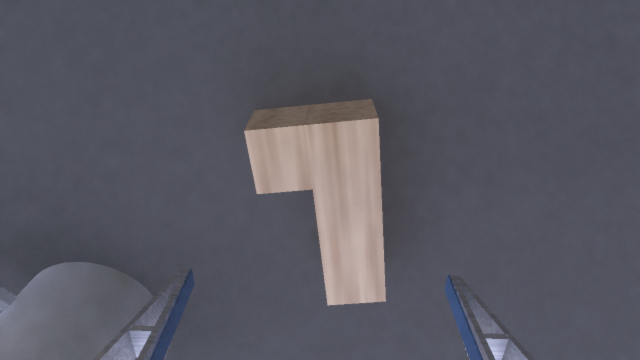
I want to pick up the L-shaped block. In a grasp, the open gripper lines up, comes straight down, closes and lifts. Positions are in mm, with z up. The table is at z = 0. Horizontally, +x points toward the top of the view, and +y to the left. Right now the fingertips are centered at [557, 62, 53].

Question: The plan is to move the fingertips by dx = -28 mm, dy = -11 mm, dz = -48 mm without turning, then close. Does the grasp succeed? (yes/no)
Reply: yes
